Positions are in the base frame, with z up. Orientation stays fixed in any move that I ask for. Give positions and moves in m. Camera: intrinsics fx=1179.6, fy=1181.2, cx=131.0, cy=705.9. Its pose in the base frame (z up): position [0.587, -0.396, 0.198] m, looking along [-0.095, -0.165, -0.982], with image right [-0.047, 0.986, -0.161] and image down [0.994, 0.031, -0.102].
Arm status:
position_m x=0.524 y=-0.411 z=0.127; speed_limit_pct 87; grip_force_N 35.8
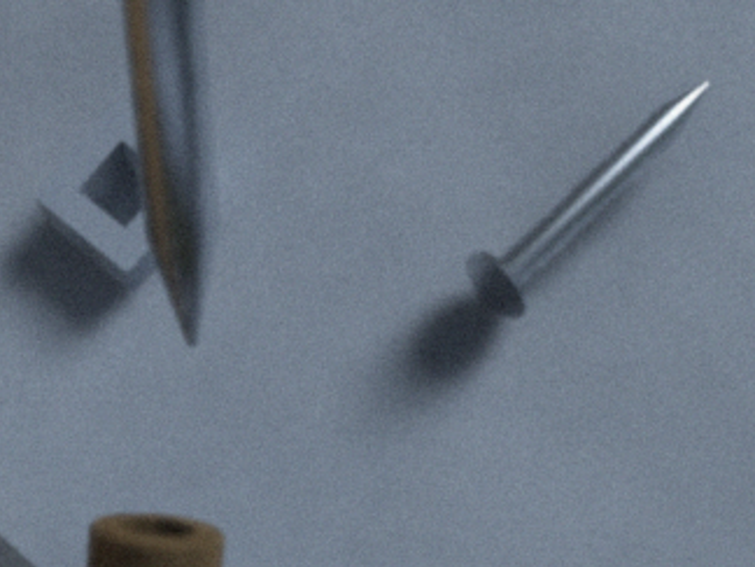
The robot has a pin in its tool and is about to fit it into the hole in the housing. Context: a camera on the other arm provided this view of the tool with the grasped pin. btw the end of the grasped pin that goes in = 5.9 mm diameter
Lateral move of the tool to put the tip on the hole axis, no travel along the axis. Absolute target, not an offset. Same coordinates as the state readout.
x=0.525 y=-0.412 z=0.129
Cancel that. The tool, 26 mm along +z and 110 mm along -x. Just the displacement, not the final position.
x=-0.110 y=0.000 z=0.026
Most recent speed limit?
87%
